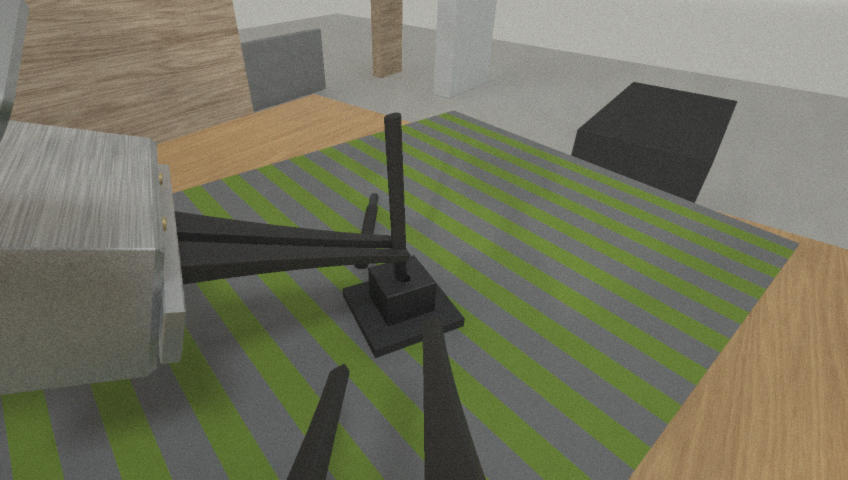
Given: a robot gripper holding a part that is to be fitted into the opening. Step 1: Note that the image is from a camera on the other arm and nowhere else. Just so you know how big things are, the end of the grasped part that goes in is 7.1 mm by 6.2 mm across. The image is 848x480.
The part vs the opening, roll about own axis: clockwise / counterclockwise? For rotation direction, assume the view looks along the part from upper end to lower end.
Counterclockwise

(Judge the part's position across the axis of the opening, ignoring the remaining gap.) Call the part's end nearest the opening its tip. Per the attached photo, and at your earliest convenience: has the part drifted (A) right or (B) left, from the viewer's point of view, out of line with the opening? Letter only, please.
B

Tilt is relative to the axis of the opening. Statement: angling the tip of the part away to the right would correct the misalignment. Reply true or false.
false

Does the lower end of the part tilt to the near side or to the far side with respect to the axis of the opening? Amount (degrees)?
0.9 deg to the far side
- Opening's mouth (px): x=404, y=278
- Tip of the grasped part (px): x=400, y=277
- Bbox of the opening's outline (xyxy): [398, 274, 410, 282]
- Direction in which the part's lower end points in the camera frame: [0.02, 0.80, 0.59]

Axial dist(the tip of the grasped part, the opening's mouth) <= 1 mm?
Yes
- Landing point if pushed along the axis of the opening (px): x=400, y=277
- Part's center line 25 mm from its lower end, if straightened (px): x=401, y=241
